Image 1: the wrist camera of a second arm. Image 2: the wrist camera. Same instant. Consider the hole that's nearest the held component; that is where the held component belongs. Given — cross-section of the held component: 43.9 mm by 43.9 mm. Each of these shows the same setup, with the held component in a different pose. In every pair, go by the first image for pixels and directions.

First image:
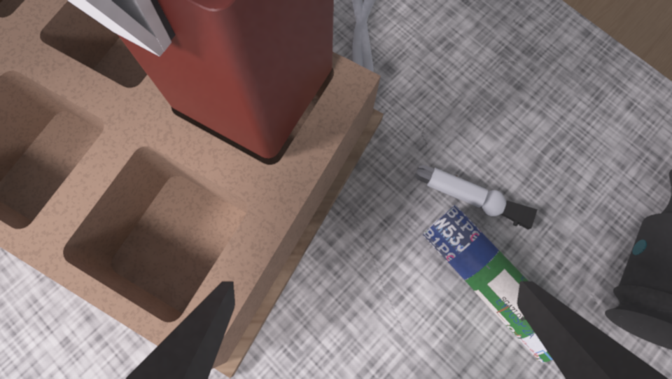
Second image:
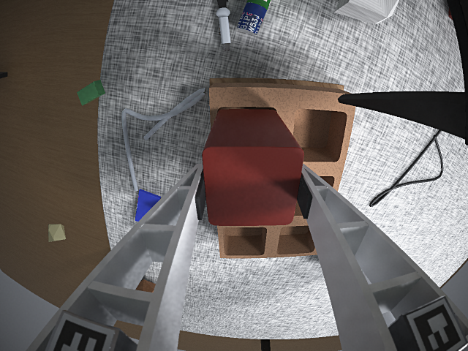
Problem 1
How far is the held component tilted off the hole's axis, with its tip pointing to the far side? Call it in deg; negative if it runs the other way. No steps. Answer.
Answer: 0
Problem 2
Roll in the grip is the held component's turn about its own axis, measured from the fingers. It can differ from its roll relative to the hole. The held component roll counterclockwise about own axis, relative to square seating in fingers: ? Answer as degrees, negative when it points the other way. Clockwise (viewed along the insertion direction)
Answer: 0

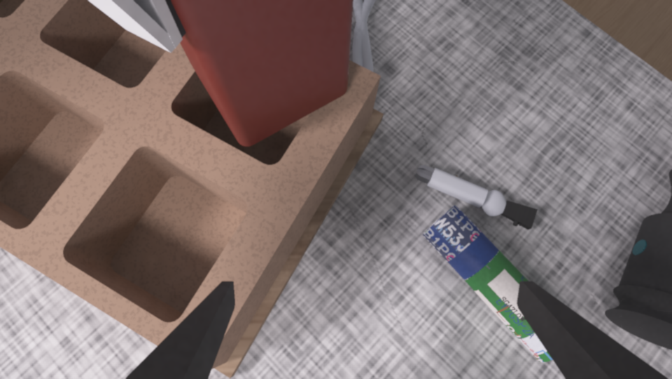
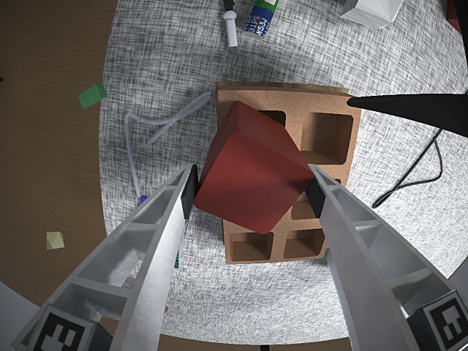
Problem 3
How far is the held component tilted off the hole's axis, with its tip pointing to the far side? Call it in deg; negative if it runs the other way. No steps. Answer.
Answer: -2
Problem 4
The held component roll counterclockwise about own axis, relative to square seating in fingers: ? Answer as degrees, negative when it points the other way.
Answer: -29

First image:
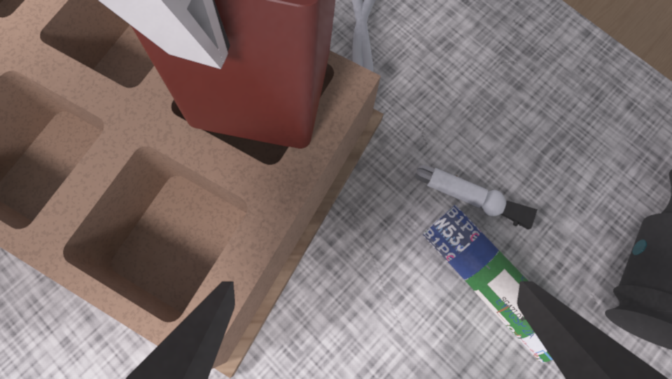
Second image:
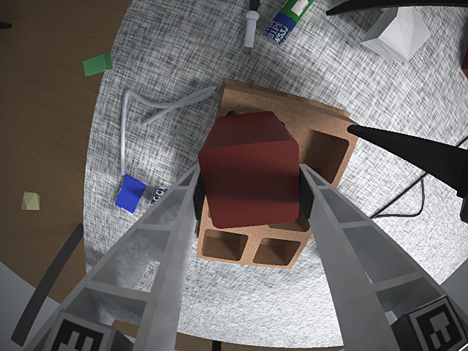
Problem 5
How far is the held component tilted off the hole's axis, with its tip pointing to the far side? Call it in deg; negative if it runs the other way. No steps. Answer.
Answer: 1
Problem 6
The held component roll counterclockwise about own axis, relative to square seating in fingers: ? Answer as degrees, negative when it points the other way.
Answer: 7

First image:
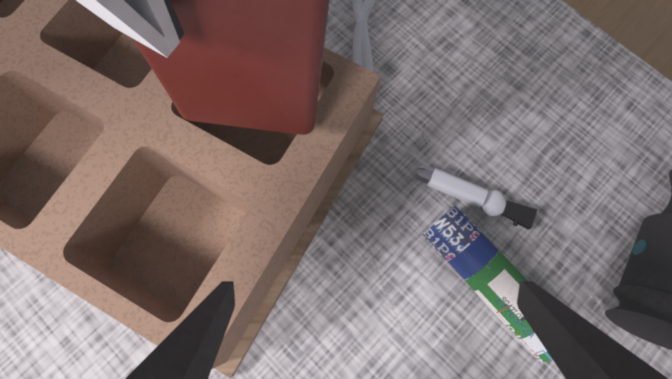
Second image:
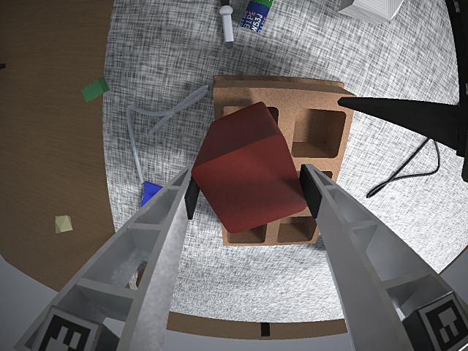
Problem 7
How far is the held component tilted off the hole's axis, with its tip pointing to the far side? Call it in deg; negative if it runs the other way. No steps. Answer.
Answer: 3
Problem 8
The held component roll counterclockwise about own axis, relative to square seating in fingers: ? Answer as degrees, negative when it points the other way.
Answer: 24

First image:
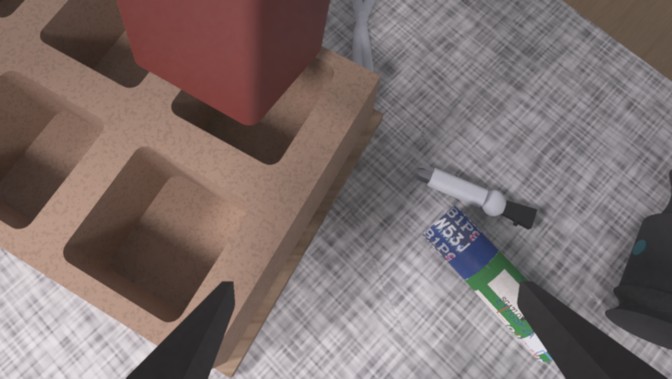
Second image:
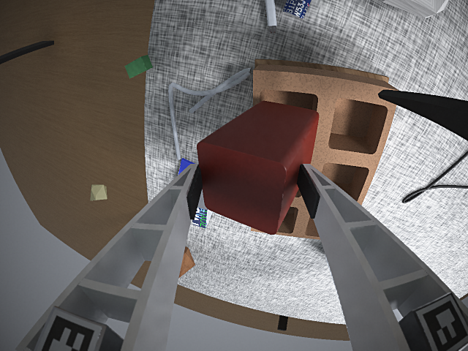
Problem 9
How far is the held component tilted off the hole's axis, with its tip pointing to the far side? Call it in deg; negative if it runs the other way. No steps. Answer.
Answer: -10
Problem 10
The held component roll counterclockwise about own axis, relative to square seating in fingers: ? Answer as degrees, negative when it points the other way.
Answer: 1
